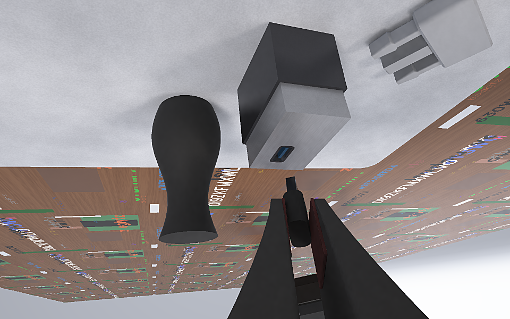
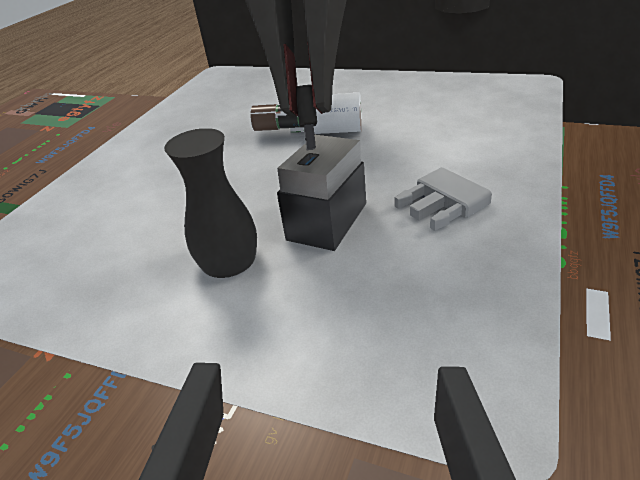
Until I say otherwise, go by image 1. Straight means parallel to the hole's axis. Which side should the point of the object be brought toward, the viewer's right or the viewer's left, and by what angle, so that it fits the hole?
The viewer's left, 1.9°
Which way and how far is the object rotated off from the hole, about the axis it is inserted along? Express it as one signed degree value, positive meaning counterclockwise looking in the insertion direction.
+31.8°
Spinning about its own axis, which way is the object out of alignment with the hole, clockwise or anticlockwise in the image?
It's out anticlockwise.
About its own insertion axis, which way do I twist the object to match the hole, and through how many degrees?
Clockwise, through 31.8 degrees.
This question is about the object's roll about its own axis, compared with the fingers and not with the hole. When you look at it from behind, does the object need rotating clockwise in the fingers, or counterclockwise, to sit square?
clockwise
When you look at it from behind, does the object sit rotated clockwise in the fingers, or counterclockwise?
counterclockwise
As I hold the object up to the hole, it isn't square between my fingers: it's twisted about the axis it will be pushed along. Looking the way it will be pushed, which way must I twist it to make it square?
Clockwise
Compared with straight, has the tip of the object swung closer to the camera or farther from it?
farther
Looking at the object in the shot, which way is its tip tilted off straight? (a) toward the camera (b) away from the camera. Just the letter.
b
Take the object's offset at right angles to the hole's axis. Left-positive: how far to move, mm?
2.2 mm
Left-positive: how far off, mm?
-2.2 mm
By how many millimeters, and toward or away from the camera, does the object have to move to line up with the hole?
12.6 mm toward the camera.
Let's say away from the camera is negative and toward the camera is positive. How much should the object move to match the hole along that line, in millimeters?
+12.6 mm
